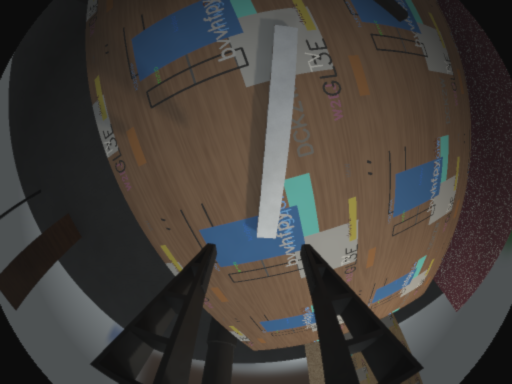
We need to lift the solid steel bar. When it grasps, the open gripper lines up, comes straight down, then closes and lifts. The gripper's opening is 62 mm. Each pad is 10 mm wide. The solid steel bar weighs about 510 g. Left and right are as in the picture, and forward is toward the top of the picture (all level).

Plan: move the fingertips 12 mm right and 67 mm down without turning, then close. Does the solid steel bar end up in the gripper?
No

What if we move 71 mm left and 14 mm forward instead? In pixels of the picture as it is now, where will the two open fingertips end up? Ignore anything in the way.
(134, 226) and (201, 232)

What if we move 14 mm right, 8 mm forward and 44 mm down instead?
(240, 211) and (306, 211)

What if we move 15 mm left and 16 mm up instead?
(190, 262) and (282, 265)

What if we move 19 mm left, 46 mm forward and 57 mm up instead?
(126, 247) and (295, 261)
